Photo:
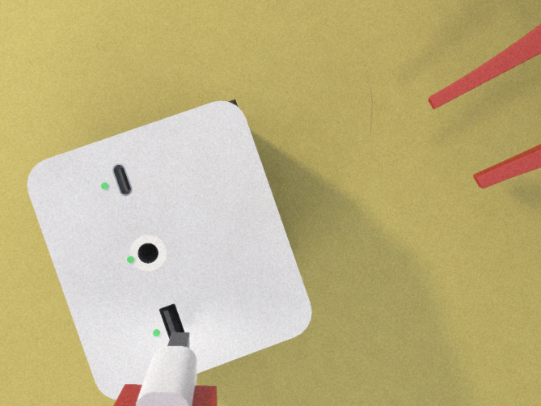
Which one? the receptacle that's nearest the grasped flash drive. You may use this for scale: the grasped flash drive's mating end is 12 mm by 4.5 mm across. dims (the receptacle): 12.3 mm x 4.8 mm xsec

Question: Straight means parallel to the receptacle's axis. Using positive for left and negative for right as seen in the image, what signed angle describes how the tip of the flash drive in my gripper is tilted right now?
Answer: -2°
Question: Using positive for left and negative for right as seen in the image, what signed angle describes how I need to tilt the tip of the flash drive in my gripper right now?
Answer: 2°
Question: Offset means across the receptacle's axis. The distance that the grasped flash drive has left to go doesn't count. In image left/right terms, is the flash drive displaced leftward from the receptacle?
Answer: No
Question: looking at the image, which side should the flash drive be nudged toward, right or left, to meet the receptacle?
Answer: left
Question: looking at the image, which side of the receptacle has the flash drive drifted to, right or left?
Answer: right
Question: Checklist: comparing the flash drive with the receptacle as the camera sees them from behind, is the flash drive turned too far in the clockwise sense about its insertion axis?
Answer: Yes
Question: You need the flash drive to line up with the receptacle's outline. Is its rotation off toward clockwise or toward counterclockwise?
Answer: It's off toward clockwise.
